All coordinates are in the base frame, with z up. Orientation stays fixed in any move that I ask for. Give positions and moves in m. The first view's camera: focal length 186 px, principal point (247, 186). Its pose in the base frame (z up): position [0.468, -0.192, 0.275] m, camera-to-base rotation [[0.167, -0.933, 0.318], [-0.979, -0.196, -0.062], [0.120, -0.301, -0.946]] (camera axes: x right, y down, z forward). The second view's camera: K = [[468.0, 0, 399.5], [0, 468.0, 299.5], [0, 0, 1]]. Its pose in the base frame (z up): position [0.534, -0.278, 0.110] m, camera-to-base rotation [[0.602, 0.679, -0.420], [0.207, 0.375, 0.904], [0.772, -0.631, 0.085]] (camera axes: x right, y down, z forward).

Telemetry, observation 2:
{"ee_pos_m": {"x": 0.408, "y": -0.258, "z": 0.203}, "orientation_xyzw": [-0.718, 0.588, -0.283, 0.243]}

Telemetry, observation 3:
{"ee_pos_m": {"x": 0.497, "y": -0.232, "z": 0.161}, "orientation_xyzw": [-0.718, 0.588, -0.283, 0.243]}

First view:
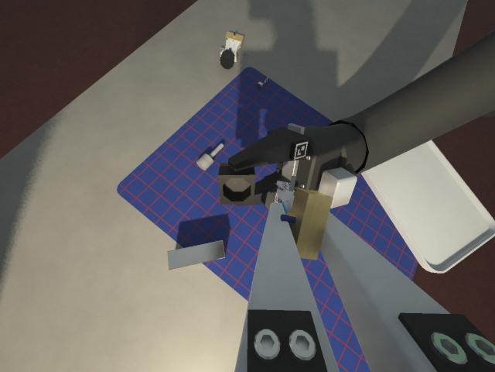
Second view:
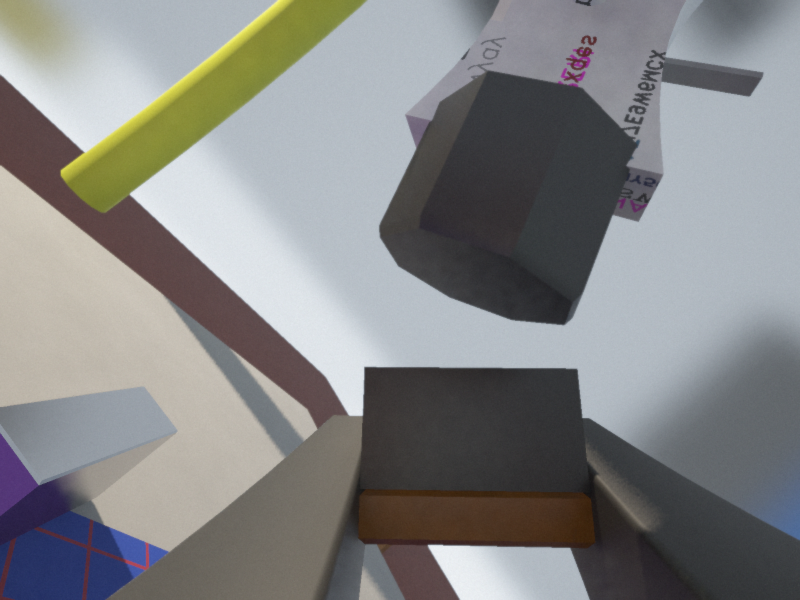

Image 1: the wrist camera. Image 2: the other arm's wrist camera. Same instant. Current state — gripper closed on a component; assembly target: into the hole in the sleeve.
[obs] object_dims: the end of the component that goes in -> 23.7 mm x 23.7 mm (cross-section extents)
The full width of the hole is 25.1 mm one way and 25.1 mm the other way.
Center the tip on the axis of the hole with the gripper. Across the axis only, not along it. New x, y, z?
{"x": 0.492, "y": -0.200, "z": 0.159}
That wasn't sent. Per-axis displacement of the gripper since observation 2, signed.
{"x": 0.089, "y": 0.026, "z": -0.042}
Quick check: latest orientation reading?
[-0.718, 0.588, -0.283, 0.243]
